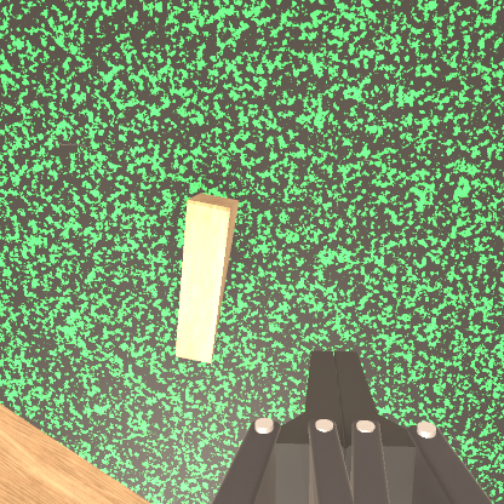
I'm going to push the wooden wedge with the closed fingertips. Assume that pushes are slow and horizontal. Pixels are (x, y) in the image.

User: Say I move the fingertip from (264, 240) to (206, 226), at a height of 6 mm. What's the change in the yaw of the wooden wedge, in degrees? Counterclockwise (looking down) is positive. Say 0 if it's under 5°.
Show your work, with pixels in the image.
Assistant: In the image, it goes mostly left.
The center of mass is at (206, 262).
The push's line passes above the center of mass.
Pushing left, above the center of mass, turns it counterclockwise.
Answer: 27
